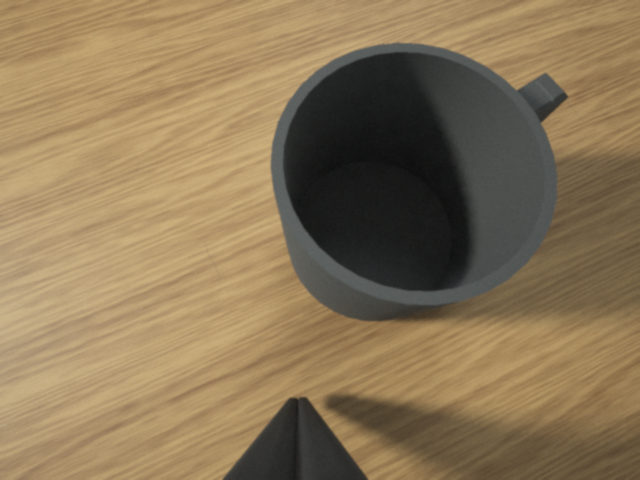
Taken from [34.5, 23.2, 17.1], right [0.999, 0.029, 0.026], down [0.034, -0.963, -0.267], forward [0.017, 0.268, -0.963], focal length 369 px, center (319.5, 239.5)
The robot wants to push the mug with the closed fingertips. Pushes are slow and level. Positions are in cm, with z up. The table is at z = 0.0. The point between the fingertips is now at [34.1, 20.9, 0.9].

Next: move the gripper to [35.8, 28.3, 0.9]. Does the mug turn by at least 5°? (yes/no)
yes

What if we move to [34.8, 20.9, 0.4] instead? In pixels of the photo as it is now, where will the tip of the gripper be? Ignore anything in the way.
[314, 400]
